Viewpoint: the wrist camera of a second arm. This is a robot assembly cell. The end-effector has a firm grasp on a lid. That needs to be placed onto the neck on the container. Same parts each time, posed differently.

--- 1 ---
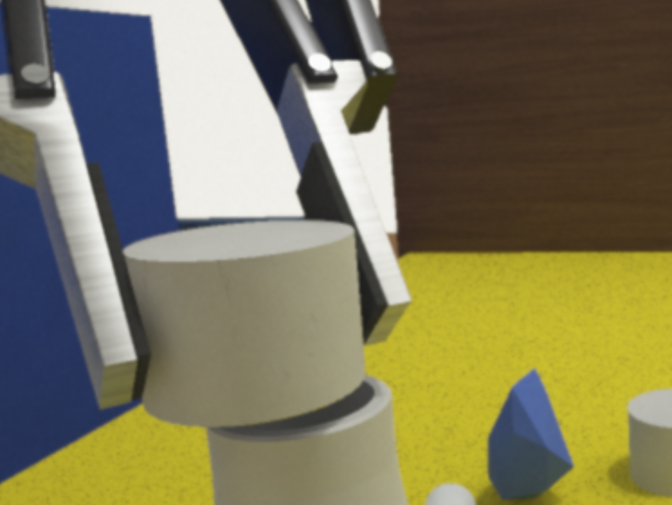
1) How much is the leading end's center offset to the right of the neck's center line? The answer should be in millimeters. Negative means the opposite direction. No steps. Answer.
-8

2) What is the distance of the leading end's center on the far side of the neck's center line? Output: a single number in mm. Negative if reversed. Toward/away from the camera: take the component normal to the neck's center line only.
-2
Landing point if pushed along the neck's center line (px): [260, 410]

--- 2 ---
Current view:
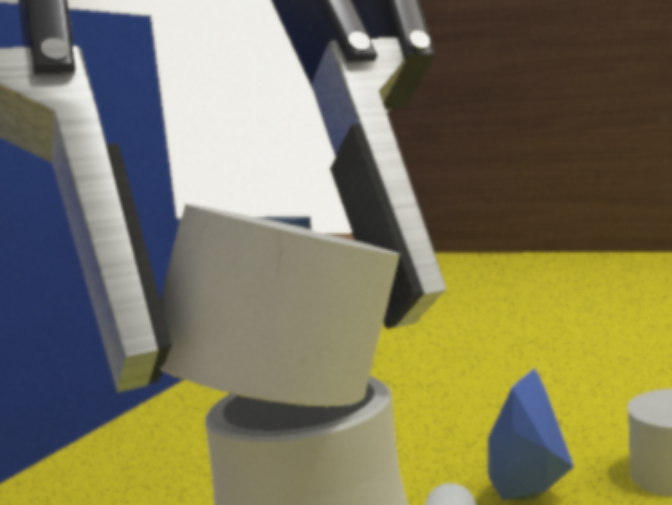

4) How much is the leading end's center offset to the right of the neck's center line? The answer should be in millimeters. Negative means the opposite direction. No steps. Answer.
-7

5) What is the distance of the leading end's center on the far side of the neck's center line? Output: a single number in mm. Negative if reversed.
-2
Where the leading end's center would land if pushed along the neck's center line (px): [263, 410]

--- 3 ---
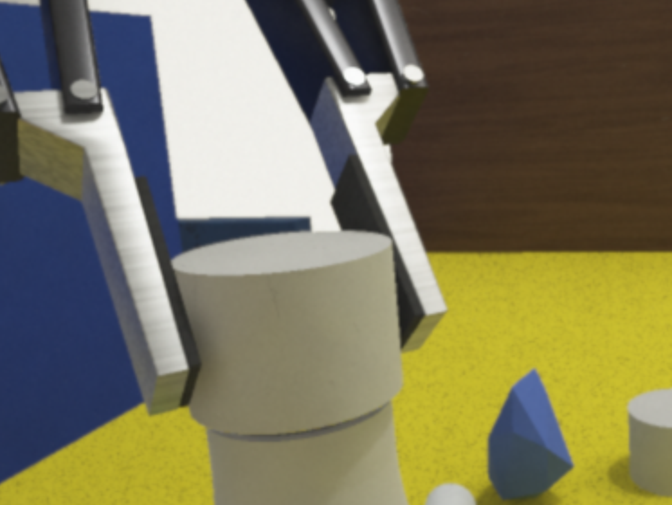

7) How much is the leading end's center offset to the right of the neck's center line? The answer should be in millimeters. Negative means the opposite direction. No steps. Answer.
0

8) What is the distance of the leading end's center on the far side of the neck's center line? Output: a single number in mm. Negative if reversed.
0
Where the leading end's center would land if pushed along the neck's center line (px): [300, 400]

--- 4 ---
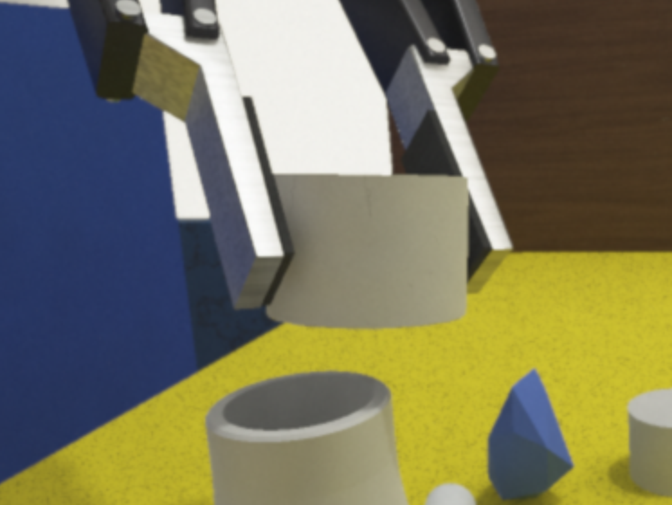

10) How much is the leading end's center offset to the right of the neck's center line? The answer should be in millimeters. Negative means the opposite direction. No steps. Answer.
15

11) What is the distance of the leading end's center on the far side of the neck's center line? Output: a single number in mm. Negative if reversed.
10
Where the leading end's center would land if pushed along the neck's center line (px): [373, 375]

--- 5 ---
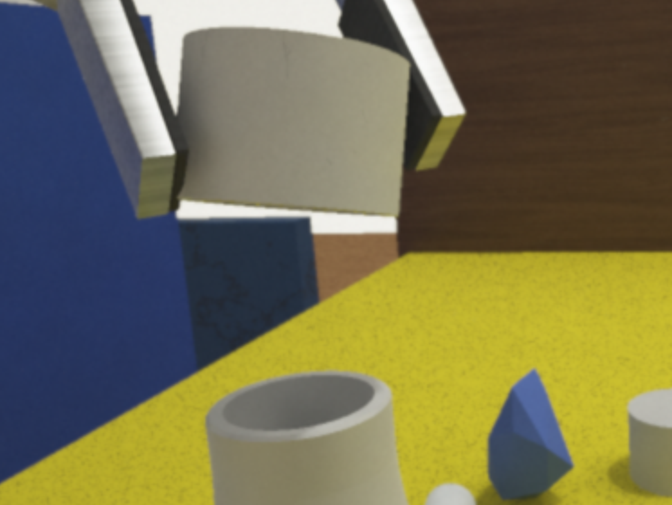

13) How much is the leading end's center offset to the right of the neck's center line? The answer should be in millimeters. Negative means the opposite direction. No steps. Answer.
1

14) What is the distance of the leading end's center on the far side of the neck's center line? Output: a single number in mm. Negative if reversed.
-4
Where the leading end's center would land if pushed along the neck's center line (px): [308, 405]

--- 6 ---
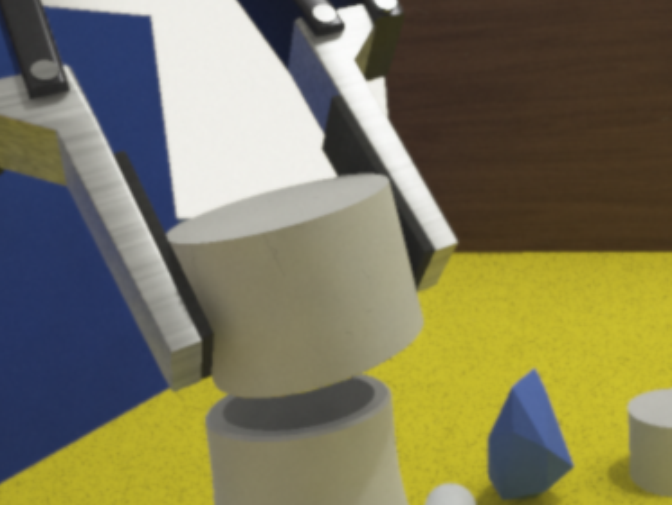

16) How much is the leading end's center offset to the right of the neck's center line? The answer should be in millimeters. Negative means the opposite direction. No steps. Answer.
5

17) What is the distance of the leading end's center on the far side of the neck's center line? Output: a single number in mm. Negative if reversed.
-3
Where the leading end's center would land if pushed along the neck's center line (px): [326, 401]

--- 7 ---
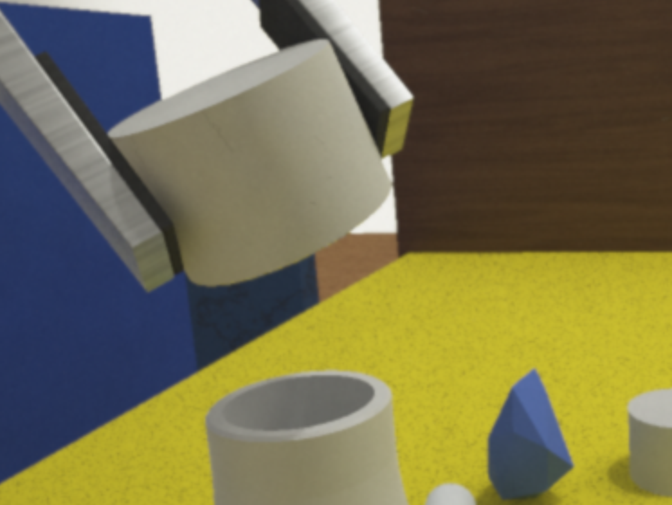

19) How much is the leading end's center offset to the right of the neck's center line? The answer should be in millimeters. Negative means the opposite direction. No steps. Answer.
2

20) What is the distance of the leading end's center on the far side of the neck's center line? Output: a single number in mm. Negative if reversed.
-2
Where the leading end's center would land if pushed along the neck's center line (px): [310, 402]

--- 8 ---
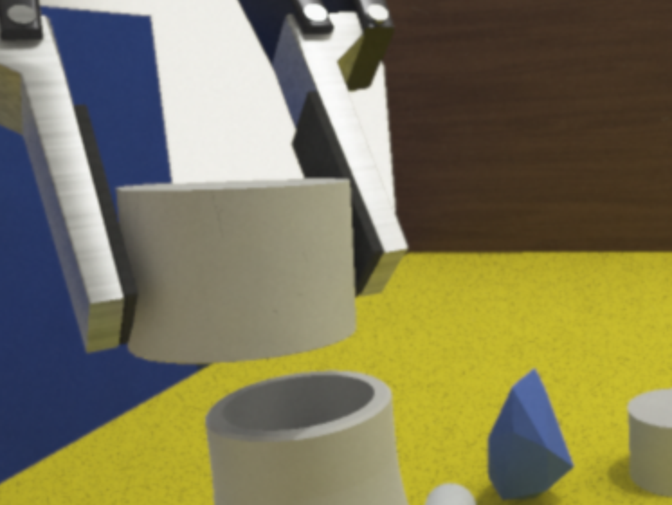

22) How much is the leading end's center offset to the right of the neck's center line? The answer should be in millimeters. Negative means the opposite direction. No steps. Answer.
-9

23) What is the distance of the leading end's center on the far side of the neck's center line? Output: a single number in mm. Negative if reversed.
-3
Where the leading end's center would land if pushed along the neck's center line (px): [255, 412]
